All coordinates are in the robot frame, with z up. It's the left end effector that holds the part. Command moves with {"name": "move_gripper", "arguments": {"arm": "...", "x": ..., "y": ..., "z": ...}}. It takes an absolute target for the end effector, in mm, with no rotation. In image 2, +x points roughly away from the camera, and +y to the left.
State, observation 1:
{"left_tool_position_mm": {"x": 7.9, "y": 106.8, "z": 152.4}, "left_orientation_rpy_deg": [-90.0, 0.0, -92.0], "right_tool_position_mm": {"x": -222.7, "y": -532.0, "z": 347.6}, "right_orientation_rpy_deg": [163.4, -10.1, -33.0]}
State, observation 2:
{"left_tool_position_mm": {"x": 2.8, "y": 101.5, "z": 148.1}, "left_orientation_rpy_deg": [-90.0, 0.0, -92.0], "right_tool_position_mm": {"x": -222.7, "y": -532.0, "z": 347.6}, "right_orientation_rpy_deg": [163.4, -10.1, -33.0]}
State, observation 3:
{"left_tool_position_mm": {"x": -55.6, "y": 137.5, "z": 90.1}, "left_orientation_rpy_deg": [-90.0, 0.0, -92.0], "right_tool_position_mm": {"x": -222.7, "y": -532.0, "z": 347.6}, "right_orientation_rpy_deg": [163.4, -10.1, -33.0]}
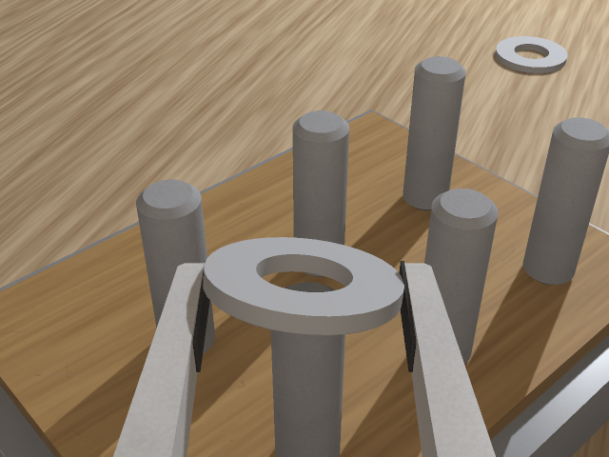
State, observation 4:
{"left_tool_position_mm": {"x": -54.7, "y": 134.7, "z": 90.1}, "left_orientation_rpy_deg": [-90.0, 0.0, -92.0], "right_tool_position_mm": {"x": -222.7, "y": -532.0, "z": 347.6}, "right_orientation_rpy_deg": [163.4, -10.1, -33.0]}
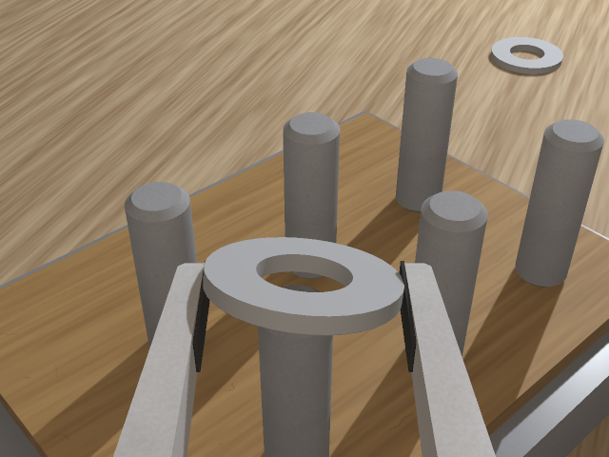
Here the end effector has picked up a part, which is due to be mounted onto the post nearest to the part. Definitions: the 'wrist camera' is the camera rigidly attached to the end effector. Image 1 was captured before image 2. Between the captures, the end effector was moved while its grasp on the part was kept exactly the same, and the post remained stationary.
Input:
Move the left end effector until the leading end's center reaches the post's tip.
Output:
{"name": "move_gripper", "arguments": {"arm": "left", "x": -50.5, "y": 136.2, "z": 82.0}}
